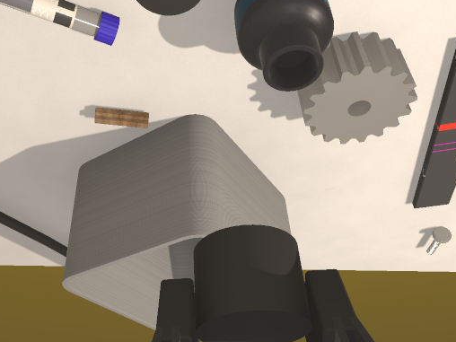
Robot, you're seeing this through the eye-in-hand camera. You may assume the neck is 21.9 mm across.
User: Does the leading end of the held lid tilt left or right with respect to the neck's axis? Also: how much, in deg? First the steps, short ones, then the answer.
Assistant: Leading end at (245, 250)
20 mm back along its center line: (253, 328)
If it were straight, that would be at (253, 328)
The difference has a component of 0.0 px right
At about 4.32 px/mm, that's 0.0 / 4.32 = 0.0 mm
Its tail end leans asin(0.0 / 20) = 0° that way
=> 0 degrees
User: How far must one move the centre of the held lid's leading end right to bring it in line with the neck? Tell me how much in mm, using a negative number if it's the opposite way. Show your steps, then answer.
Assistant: Leading end at (245, 250), neck at (293, 70)
Gap along the axis ≈ 75.8 mm
Pushed straight on, it lands at (224, 57)
Its miss has a component of 65.5 px left
Scale that way ≈ 2.84 px/mm
Offset = 65.5 / 2.84 = 23.1 mm
=> +23.1
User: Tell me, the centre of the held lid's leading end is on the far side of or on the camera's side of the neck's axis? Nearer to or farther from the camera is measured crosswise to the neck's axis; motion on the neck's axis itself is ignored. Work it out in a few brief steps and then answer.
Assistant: Leading end at (245, 250), neck at (293, 70)
Gap along the axis ≈ 75.8 mm
Pushed straight on, it lands at (224, 57)
Its miss has a component of 26.2 px towards the camera
Scale that way ≈ 2.14 px/mm
Offset = 26.2 / 2.14 = 12.2 mm
=> camera's side
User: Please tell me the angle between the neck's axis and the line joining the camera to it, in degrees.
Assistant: 43 degrees
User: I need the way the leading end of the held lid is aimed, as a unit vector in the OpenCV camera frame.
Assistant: [-0.02, -0.80, 0.60]
